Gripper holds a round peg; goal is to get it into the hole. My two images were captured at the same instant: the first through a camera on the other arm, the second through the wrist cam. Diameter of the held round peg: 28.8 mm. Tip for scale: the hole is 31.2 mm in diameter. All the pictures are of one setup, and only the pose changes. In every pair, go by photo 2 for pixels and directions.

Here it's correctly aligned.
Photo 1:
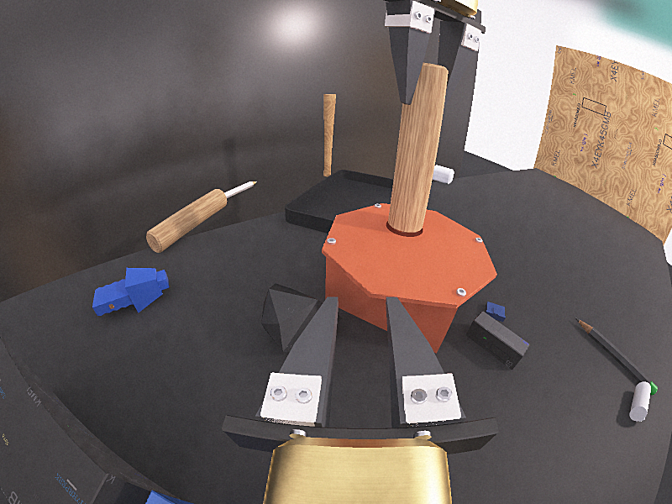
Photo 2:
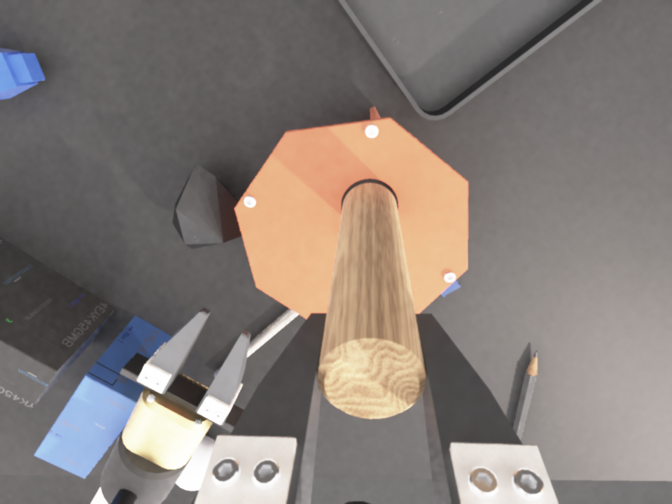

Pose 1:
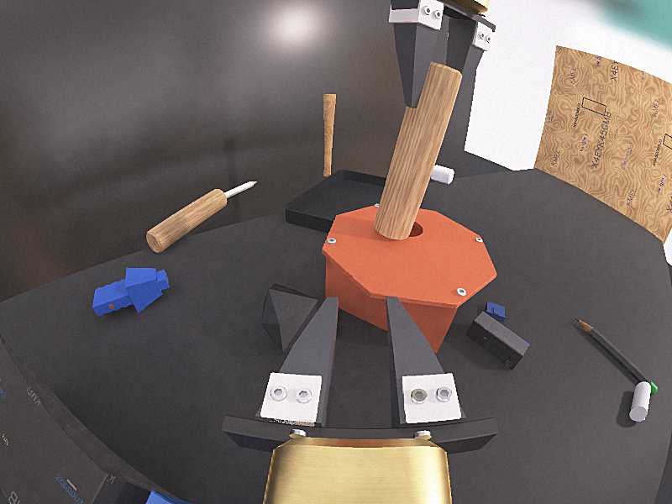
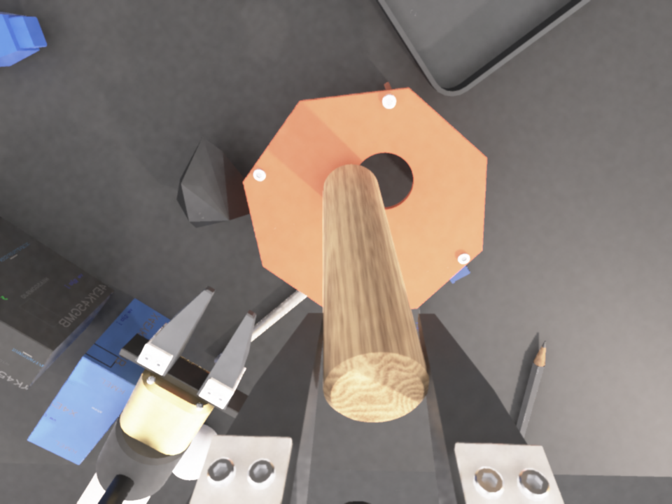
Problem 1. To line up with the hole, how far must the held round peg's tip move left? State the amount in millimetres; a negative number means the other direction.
-17.2
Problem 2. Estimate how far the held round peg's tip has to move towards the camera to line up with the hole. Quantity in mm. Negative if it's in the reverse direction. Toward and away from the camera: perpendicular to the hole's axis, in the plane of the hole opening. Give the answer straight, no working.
+2.8
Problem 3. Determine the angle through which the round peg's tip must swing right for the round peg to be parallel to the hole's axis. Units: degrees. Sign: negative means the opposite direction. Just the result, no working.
+5
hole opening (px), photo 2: [383, 182]
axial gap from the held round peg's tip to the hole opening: 2.0 mm

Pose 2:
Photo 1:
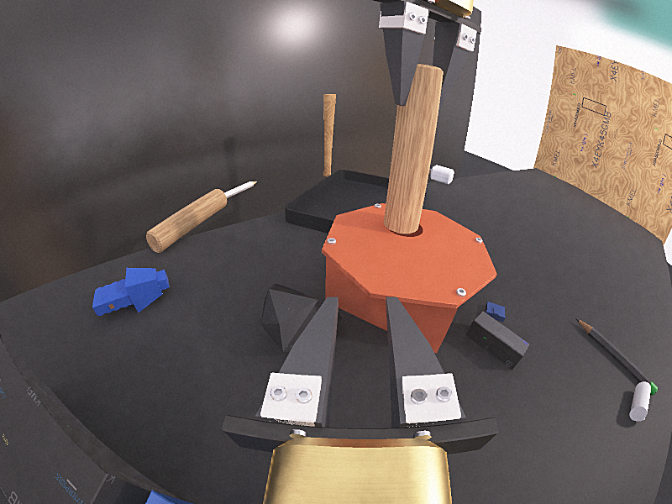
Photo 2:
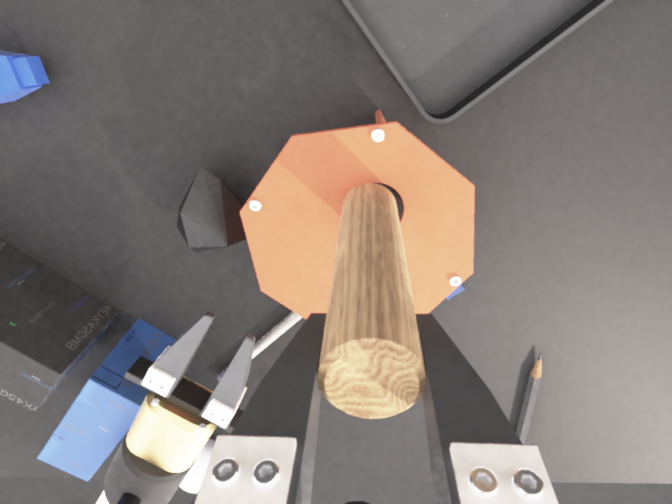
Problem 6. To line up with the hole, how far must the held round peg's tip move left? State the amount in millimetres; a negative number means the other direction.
-3.0
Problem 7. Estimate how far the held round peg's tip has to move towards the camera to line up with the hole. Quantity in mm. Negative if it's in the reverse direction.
-1.8
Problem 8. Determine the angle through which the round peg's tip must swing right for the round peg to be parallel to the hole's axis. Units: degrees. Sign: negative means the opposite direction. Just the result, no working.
0
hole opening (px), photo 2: [375, 210]
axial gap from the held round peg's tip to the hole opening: 0.1 mm

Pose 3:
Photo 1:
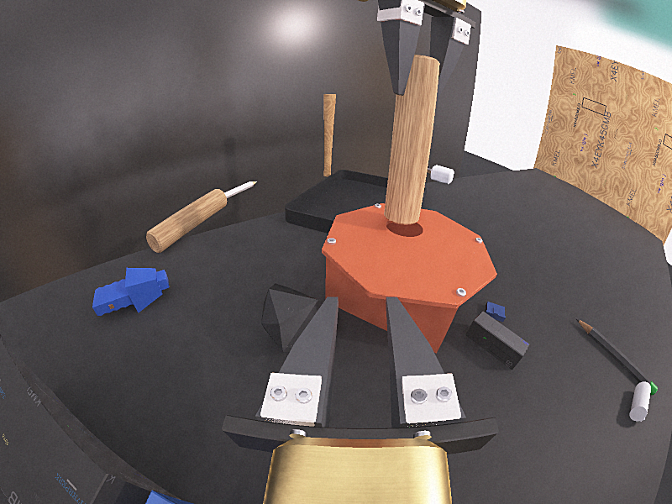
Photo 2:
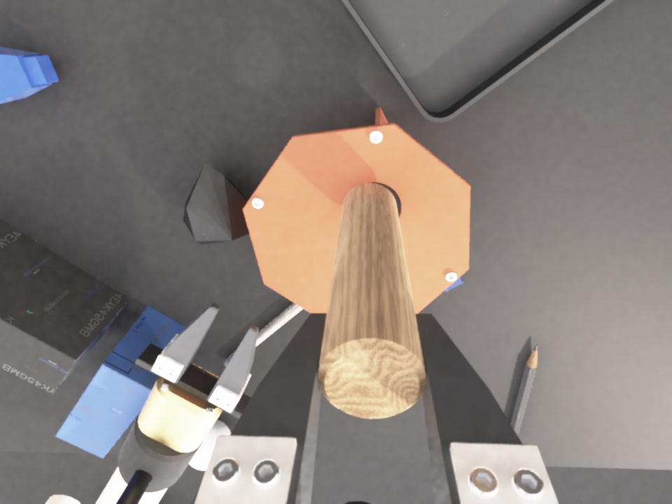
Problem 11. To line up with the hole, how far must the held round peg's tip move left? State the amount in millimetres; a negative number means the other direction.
-2.2
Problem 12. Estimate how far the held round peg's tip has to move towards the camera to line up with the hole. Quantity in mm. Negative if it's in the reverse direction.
-3.7
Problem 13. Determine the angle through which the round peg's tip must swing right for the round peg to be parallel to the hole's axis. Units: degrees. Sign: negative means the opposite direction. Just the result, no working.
+1
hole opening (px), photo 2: [373, 208]
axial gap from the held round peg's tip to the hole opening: 6.7 mm

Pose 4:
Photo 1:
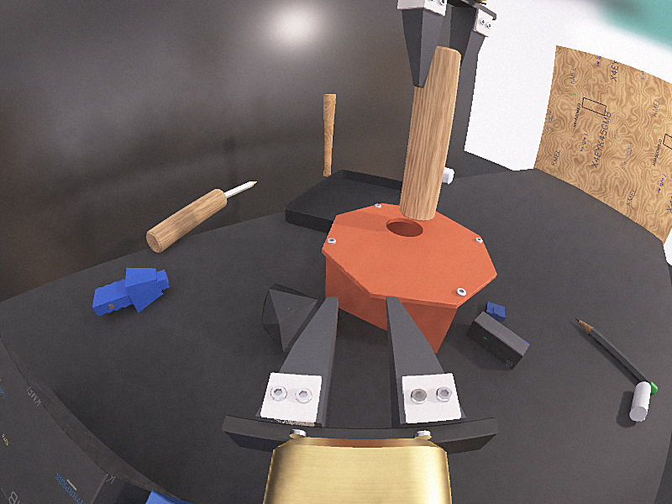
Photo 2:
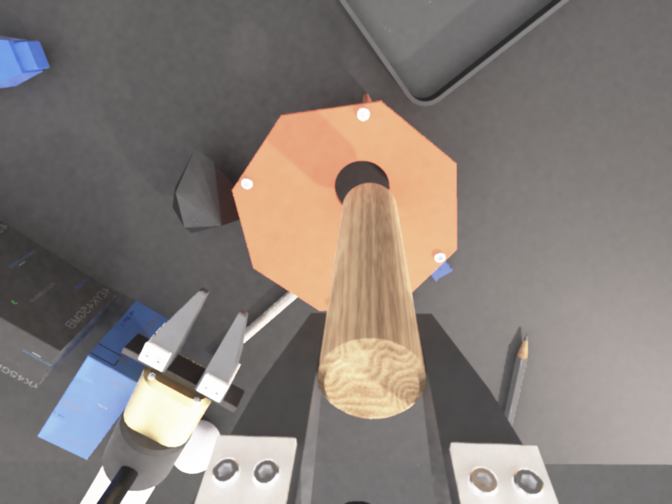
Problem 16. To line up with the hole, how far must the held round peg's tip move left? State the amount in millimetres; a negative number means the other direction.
+4.3
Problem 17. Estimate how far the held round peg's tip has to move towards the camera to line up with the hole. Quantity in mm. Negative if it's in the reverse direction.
+6.1
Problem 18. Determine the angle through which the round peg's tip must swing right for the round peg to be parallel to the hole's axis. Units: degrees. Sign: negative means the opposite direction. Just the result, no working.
0
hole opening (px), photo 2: [361, 187]
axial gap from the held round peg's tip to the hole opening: 14.3 mm

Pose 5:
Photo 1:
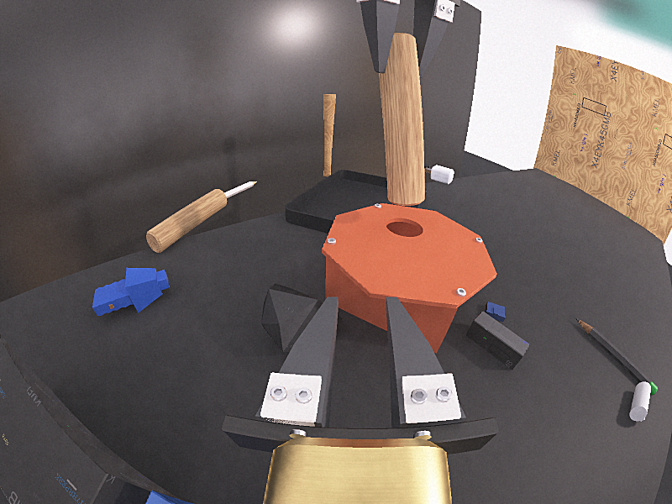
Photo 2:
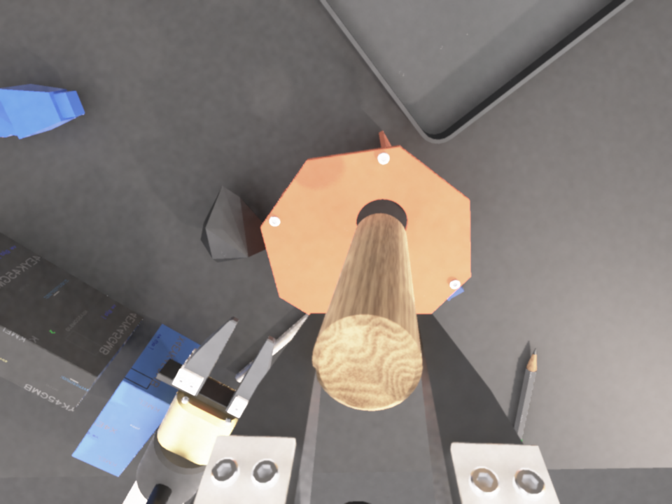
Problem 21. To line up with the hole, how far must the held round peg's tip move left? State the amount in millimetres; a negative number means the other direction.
-1.8
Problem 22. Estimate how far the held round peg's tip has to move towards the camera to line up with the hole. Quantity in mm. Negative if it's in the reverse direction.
-1.5
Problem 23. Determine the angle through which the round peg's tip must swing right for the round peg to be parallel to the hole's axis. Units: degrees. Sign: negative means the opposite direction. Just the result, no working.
-3
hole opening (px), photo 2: [381, 223]
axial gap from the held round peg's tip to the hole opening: 23.2 mm
